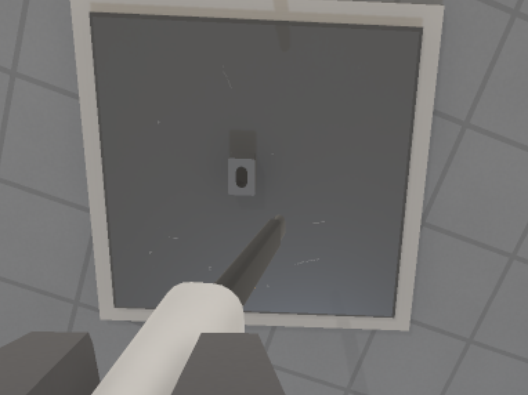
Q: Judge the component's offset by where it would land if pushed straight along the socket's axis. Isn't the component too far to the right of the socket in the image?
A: Yes
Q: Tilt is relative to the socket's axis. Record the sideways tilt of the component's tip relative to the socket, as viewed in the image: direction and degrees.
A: Right, 9°
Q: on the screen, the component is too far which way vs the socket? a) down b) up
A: a
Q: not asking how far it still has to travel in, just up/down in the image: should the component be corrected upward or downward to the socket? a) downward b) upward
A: b
